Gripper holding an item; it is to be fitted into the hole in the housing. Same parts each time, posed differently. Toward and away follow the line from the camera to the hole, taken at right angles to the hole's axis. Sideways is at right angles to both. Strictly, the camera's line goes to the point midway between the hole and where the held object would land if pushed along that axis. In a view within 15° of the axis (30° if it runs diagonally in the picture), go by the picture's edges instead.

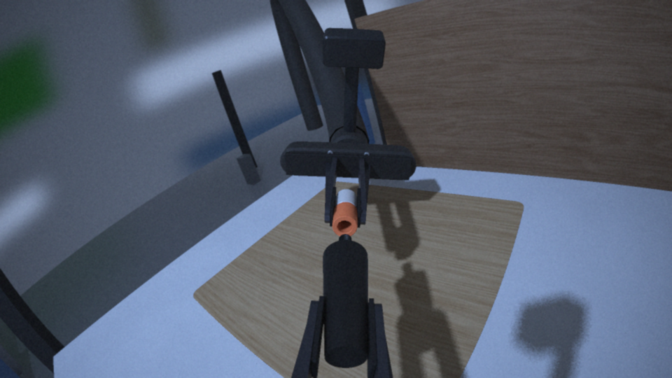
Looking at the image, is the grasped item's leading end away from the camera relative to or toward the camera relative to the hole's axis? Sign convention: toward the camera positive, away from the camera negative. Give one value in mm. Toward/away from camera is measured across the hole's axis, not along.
-1.5
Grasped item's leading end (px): (345, 239)
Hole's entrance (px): (344, 227)
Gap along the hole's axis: 10.7 mm

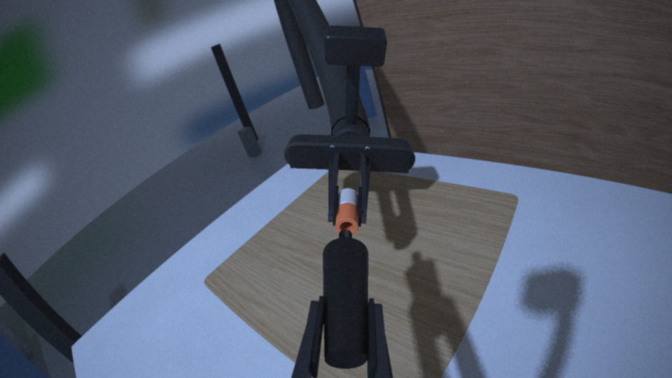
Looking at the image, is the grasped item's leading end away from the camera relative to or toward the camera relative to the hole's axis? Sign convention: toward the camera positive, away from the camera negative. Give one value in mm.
13.4
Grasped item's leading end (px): (345, 234)
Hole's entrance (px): (346, 227)
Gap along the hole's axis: 23.2 mm

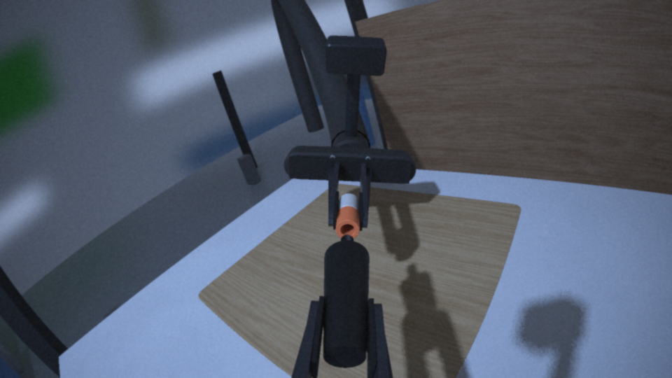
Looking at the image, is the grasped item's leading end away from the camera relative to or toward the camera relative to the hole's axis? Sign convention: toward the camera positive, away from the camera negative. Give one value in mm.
4.5
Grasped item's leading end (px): (347, 239)
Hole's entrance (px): (347, 230)
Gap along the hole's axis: 17.1 mm

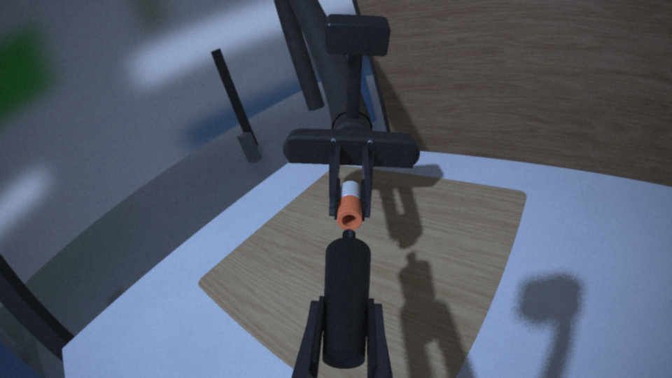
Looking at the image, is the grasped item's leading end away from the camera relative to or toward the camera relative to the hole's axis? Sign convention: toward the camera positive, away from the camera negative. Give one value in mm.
0.5
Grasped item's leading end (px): (349, 233)
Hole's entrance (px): (349, 221)
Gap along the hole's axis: 13.4 mm

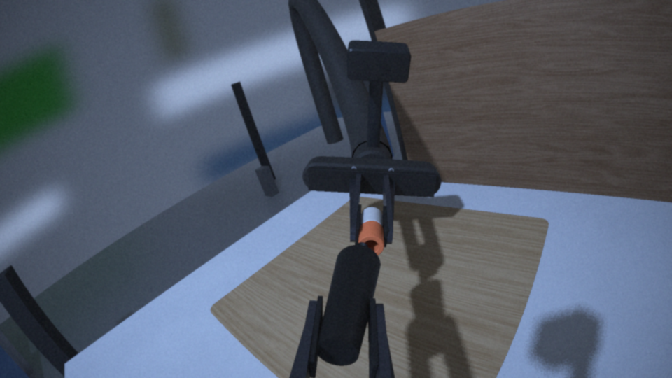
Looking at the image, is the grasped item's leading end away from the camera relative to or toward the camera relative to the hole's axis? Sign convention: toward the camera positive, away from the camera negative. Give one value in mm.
-0.3
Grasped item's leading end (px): (361, 247)
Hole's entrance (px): (371, 246)
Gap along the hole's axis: 0.5 mm

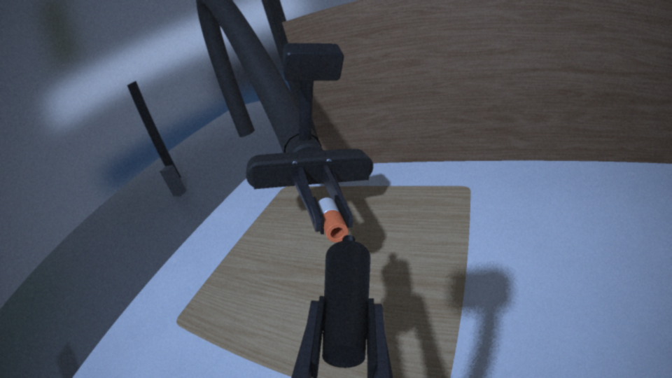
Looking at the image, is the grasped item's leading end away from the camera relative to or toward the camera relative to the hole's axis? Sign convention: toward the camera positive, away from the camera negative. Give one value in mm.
11.8
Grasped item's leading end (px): (348, 239)
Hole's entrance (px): (337, 233)
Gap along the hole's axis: 26.0 mm

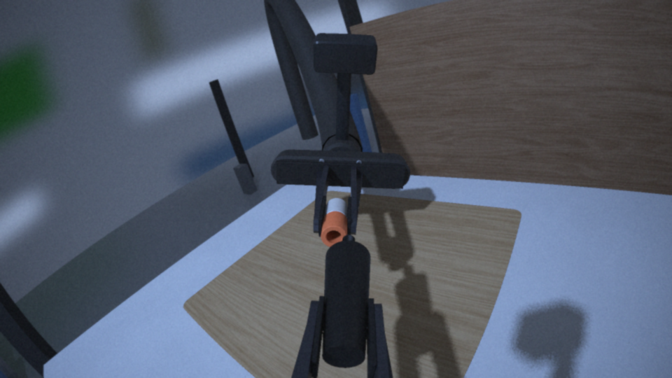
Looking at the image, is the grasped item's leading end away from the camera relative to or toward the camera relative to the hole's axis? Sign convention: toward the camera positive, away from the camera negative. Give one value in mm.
-0.5
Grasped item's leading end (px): (348, 239)
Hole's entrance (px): (333, 237)
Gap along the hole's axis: 0.9 mm

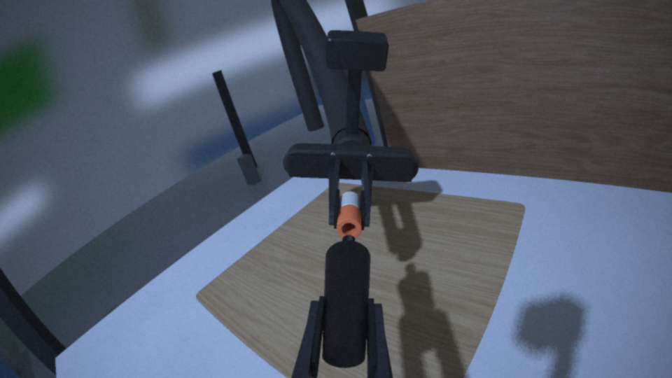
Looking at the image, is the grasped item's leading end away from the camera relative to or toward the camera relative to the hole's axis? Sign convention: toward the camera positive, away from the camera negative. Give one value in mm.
0.0
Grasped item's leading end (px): (348, 239)
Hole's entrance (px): (349, 229)
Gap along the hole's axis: 11.2 mm
